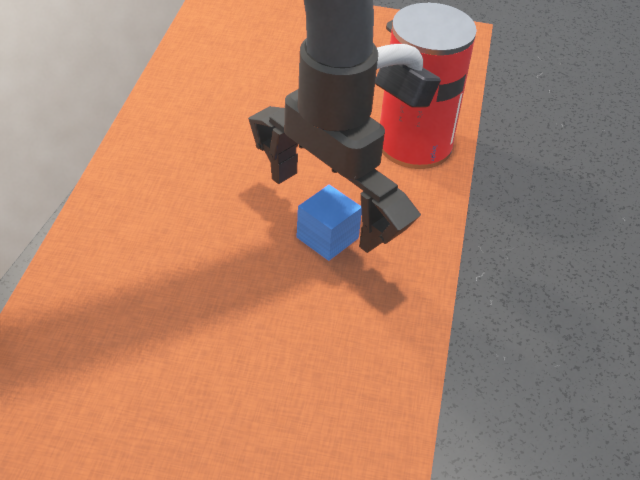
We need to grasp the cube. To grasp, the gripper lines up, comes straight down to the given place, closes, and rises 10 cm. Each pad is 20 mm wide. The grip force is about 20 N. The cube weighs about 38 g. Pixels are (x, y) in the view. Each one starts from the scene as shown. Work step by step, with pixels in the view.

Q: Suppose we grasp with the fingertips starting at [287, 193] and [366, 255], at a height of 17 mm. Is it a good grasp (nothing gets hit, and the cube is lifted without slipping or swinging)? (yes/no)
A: Way in: clear.
The fingers overlap it by 17 mm from their tips.
Width at the pads: 35 mm
Once gripped, the pads press on it head-on.
Weight: about 38 g
Center of mass: [328, 222], 3 mm horizontally from the middle of where it's gripped
The pads can hold that.
Answer: yes

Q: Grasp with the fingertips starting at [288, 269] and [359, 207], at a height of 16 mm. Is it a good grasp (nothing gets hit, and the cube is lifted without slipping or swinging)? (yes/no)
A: Way in: clear.
The fingers overlap it by 19 mm from their tips.
Width at the pads: 34 mm
Once gripped, the pads press on it head-on.
Weight: about 38 g
Center of mass: [328, 222], 8 mm horizontally from the middle of where it's gripped
The pads can hold that.
Answer: yes

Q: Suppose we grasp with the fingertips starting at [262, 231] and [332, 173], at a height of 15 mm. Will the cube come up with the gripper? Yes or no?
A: Way in: clear.
Between the pads: nothing. They close 5 mm to the side of it.
Answer: No

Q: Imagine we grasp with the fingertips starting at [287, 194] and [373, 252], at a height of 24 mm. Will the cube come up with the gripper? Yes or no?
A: Way in: clear.
The fingers overlap it by 11 mm from their tips.
Width at the pads: 34 mm
Once gripped, the pads press on it head-on.
Weight: about 38 g
Center of mass: [328, 222], 5 mm horizontally from the middle of where it's gripped
The pads can hold that.
Answer: Yes

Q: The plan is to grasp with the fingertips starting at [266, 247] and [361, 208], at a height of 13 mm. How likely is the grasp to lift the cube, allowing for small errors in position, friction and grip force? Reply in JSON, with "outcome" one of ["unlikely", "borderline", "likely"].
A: Way in: clear.
The fingers overlap it by 22 mm from their tips.
Width at the pads: 38 mm
Once gripped, the pads press on it about 5° from head-on.
Weight: about 38 g
Center of mass: [328, 222], 5 mm horizontally from the middle of where it's gripped
The pads can hold that.
Answer: {"outcome": "likely"}

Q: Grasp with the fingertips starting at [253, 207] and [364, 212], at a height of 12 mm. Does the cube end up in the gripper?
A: Way in: clear.
The fingers overlap it by 23 mm from their tips.
They meet a corner or a slope.
That's too steep for friction to hold.
Answer: No.
